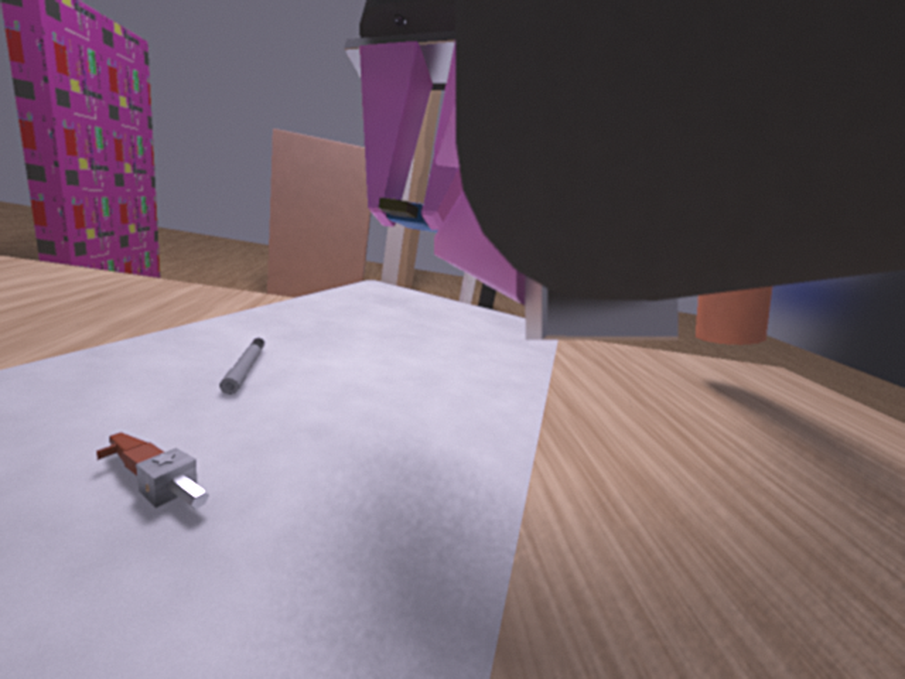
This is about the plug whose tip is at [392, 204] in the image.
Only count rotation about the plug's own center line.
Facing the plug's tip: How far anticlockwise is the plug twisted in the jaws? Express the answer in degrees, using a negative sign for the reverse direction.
-4
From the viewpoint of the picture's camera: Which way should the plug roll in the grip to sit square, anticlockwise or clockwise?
Anticlockwise
